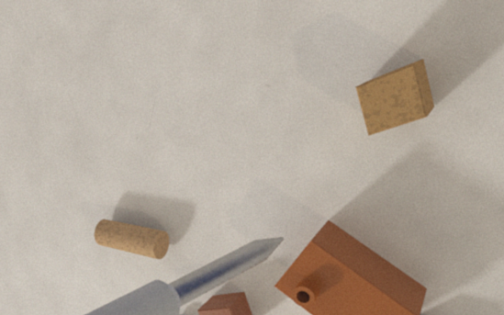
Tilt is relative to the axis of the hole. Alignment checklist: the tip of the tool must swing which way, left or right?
left
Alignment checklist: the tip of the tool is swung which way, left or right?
right
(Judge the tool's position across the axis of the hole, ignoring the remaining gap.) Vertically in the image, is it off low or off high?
High
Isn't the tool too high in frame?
Yes
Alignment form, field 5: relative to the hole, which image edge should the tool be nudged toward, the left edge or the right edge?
Left edge
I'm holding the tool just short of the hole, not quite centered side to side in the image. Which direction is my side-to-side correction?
Leftward.
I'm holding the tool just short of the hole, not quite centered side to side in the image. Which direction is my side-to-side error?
Rightward.
